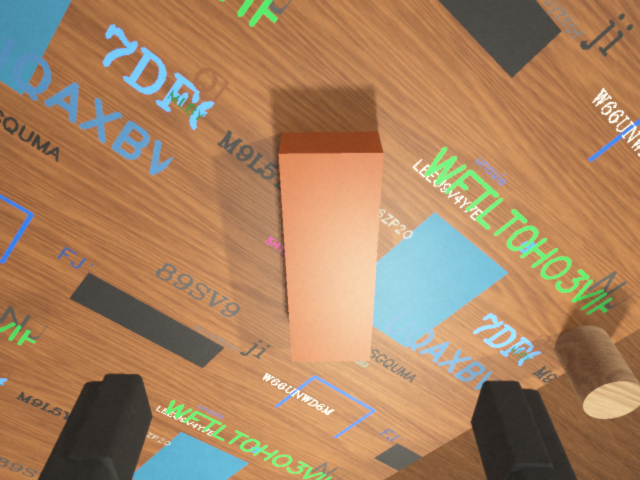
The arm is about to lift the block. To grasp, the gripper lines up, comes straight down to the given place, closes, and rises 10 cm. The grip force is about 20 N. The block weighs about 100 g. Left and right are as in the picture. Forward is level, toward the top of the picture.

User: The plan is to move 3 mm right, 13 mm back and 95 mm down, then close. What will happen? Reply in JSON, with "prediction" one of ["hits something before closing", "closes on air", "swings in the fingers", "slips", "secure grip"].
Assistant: {"prediction": "closes on air"}

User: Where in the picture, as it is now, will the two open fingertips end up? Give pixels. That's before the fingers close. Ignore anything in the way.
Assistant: [224, 232] and [420, 236]

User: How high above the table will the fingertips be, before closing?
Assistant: 29 mm
